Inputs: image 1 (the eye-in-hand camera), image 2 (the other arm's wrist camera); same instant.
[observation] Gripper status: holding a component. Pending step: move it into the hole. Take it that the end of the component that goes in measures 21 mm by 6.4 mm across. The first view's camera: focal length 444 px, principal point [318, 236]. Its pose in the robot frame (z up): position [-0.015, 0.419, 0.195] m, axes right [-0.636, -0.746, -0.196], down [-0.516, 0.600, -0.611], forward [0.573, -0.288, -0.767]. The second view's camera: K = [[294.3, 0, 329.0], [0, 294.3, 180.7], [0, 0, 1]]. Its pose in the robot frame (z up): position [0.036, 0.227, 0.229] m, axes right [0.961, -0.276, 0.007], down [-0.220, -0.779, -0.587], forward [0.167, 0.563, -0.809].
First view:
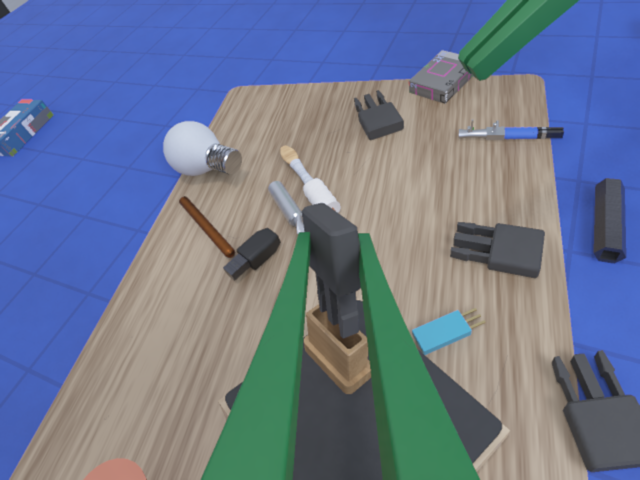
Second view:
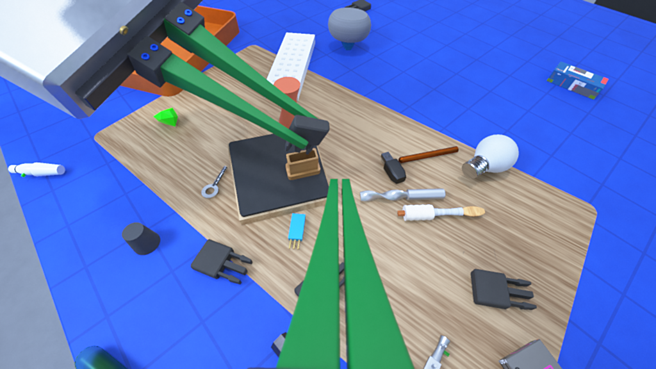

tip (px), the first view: [338, 320]
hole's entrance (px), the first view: [336, 325]
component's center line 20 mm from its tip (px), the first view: [333, 272]
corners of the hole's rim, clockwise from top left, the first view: [310, 313], [325, 303], [363, 339], [348, 350]
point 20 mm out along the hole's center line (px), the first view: [335, 292]
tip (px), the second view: [297, 149]
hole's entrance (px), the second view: [302, 156]
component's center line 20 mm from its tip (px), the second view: [304, 137]
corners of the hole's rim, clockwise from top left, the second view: [288, 155], [314, 149], [316, 157], [290, 162]
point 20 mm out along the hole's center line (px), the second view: [301, 143]
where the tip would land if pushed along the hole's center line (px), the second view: [297, 155]
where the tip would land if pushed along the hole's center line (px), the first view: [339, 335]
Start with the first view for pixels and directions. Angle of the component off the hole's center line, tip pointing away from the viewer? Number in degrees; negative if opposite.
-17
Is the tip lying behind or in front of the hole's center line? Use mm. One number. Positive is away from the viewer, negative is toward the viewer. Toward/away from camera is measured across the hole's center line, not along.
-4.1
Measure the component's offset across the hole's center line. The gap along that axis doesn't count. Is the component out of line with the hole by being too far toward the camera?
Yes
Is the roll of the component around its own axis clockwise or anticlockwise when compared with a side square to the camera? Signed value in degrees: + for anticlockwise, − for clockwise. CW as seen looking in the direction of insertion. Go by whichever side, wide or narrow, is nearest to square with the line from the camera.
+23
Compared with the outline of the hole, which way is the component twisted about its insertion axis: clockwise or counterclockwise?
It's twisted clockwise.
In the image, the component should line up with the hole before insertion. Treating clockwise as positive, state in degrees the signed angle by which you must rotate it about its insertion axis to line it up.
-14°
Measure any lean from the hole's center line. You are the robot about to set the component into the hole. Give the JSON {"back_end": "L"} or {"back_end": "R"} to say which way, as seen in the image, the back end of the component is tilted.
{"back_end": "L"}
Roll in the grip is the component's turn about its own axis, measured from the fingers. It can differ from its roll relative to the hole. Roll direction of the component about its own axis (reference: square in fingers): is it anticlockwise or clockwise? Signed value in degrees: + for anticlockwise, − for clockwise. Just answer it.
+26
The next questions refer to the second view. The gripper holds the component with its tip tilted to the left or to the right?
The tip is tilted to the left.
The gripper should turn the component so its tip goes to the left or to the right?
So the tip goes to the right.
